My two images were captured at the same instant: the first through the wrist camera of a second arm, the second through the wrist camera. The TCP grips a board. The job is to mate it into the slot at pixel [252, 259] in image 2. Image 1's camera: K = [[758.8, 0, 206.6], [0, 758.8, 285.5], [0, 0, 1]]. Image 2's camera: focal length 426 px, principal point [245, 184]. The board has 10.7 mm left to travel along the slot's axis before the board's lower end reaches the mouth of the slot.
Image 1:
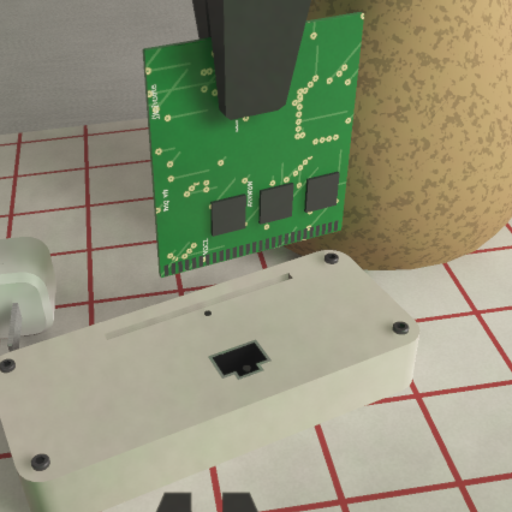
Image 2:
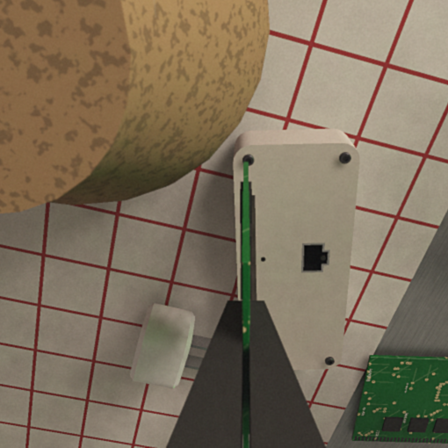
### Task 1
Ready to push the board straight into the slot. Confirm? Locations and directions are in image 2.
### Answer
Not yet. Swing the board's back end 2.2° away from the camera, pivoting on its leading end. Shift the board 2.4 mm right and 17.6 mm away from the camera. Then slide it straight in.
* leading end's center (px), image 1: [253, 252]
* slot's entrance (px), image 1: [201, 305]
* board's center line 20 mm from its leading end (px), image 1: [254, 190]
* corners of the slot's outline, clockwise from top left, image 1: [103, 334], [288, 272], [293, 278], [107, 340]
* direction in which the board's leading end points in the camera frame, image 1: [0.02, 0.79, 0.61]
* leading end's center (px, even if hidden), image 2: [245, 235]
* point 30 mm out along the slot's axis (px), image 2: [254, 309]
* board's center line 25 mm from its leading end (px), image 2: [245, 274]
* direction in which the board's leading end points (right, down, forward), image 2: [0.00, -0.37, 0.93]
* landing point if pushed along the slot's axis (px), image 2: [245, 220]
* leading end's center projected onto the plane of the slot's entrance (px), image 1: [254, 282]
